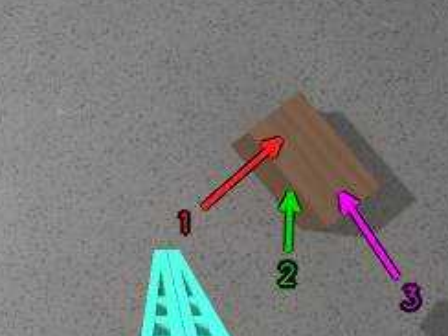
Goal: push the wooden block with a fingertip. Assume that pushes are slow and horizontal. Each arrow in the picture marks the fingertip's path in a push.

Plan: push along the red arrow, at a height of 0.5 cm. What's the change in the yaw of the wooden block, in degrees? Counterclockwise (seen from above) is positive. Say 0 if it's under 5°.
-33
